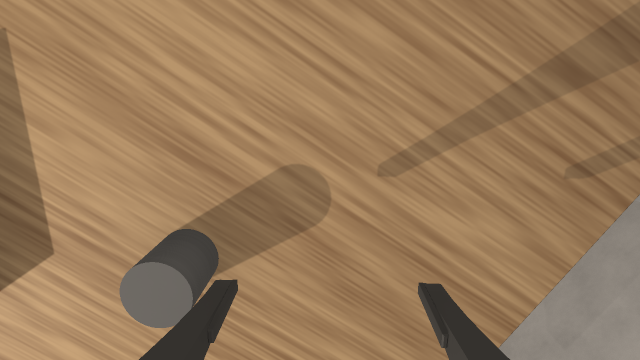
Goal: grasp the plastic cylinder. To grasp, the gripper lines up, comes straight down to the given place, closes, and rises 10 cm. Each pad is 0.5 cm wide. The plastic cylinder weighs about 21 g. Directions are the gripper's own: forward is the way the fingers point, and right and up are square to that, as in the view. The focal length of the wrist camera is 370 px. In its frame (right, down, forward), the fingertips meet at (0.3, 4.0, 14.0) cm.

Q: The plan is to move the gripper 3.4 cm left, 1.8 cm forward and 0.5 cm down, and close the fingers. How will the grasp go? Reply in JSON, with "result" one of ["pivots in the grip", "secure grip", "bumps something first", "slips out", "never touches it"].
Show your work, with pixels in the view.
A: Open fingertips: (169, 273) and (327, 275)
Their height above the table: 2.2 cm
Way in: a finger hits the plastic cylinder at (155, 294).
Answer: {"result": "bumps something first"}
